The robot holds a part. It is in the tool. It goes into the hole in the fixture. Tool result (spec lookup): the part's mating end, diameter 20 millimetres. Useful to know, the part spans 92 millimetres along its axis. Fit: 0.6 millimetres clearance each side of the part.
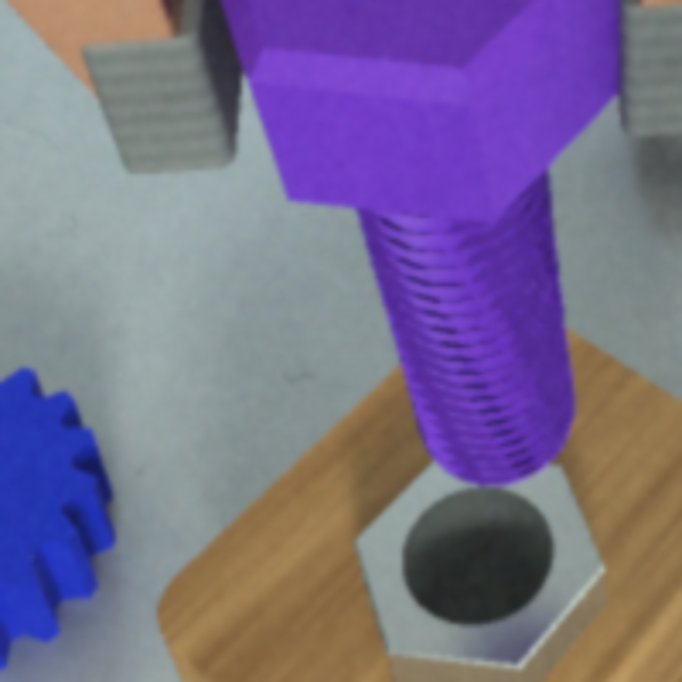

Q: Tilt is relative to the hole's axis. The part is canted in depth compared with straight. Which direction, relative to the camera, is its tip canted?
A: Away from the camera
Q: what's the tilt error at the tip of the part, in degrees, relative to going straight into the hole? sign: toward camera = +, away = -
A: -8°
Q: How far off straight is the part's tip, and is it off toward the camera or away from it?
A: 8°, away from the camera
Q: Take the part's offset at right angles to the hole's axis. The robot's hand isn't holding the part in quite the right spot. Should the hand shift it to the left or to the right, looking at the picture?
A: It should shift it to the left.
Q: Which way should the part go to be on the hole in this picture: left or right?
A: left
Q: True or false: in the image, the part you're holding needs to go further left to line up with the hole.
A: True
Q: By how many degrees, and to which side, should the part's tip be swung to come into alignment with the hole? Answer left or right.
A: 2 degrees, left
